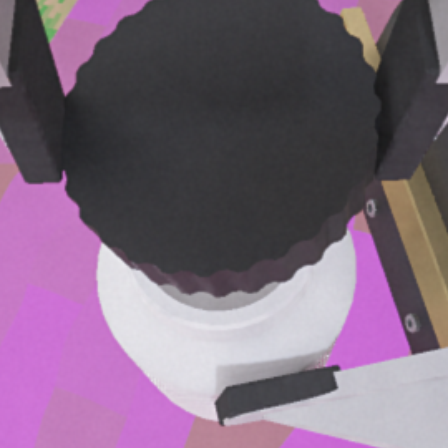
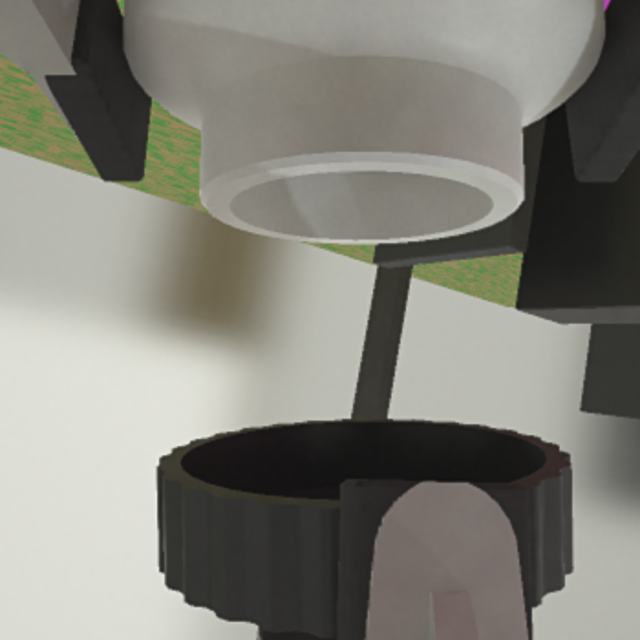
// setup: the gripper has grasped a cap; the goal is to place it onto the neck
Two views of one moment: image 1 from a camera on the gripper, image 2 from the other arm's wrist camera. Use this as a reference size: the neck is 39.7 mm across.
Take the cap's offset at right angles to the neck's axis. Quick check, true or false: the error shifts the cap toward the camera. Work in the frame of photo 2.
True
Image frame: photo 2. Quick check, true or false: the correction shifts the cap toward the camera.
False
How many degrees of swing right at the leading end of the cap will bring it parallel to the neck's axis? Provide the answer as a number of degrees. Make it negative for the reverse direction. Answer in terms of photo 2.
+1
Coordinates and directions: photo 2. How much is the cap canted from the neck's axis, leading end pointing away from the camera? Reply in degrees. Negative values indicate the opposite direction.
-8
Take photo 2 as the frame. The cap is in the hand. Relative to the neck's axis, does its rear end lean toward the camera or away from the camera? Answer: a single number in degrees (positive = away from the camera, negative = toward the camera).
+8
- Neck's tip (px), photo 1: x=219, y=233
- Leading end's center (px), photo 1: x=224, y=154
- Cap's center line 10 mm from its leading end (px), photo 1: x=211, y=122
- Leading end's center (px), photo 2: x=361, y=450
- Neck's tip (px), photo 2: x=360, y=211
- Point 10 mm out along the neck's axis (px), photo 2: x=360, y=290
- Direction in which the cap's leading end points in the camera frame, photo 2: [-0.02, -1.00, -0.01]
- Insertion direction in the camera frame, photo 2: [0.00, -0.99, 0.12]
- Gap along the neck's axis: 29.3 mm
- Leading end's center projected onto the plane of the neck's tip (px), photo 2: x=361, y=205
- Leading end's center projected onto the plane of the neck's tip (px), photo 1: x=233, y=229
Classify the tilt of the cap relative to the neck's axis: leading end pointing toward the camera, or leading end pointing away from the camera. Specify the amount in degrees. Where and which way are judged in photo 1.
Away, 2 degrees
